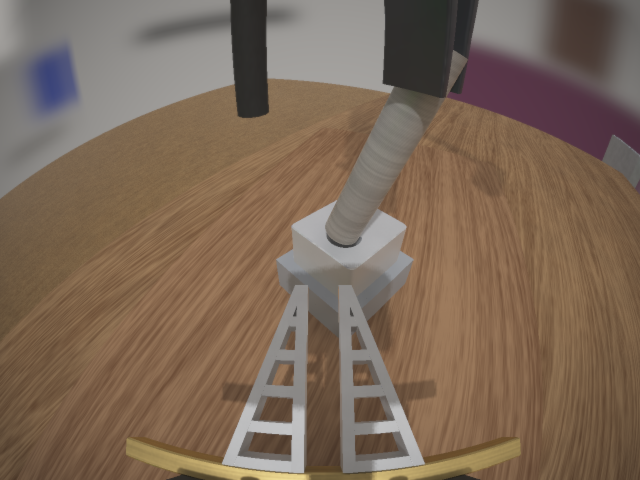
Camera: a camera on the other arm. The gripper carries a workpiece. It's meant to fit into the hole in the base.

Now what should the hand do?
Swing the workpiece's top 18° to the left and 5° further from the camera, pivoting on its leading end. Twist it 5° clockwise, as seen from its top. Move the workpiece 1.4 mm to the right and 2.9 mm further from the camera. Then push it straight in.
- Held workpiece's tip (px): [341, 230]
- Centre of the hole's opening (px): [344, 235]
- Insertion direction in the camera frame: [-0.02, 0.75, 0.66]
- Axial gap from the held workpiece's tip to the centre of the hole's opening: 5.5 mm
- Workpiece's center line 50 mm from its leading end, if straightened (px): [349, 134]
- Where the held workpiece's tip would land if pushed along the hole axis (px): [341, 238]
